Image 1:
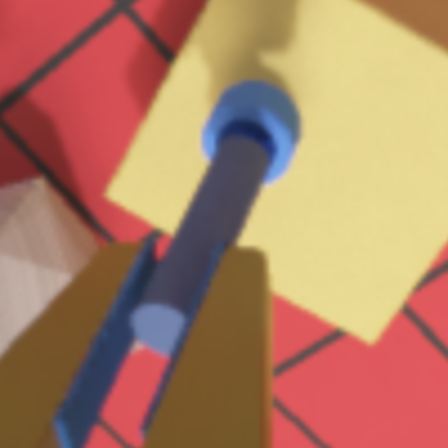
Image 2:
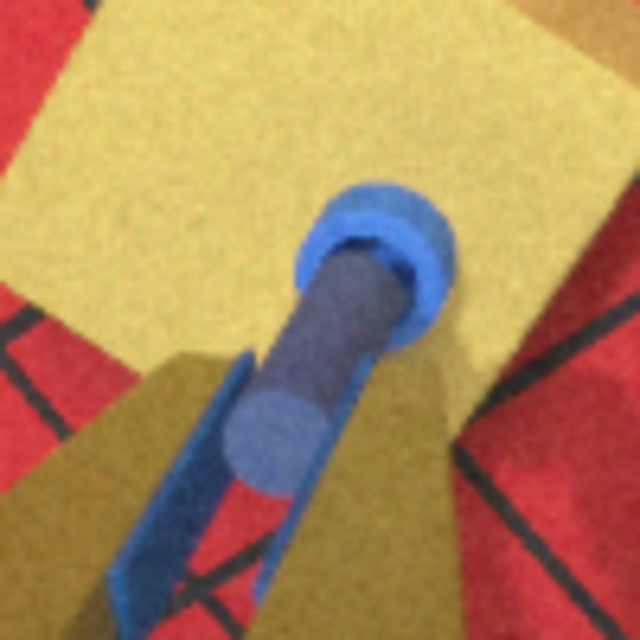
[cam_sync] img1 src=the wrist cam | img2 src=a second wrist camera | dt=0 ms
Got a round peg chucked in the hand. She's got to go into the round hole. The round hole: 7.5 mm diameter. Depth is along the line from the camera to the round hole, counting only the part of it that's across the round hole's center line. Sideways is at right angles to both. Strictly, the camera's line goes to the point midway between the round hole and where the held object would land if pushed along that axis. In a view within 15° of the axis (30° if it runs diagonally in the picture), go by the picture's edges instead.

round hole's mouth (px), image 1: [246, 147]
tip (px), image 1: [242, 160]
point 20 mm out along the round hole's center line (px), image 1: [202, 238]
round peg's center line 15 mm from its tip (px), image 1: [205, 240]
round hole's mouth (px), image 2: [367, 283]
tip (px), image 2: [355, 297]
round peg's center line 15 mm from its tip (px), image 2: [319, 365]
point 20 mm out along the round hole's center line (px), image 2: [306, 399]
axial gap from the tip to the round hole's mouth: 3 mm
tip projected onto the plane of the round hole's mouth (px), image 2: [363, 281]
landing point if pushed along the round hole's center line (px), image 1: [248, 148]
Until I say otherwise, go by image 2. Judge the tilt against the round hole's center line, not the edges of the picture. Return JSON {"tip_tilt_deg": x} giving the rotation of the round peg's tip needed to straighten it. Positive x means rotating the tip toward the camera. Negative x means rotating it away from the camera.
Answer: {"tip_tilt_deg": 6.2}
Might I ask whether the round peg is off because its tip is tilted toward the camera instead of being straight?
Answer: No
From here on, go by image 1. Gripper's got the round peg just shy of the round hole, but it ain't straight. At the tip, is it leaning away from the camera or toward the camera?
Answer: Toward
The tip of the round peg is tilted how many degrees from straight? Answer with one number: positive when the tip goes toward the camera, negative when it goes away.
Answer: +6.2°
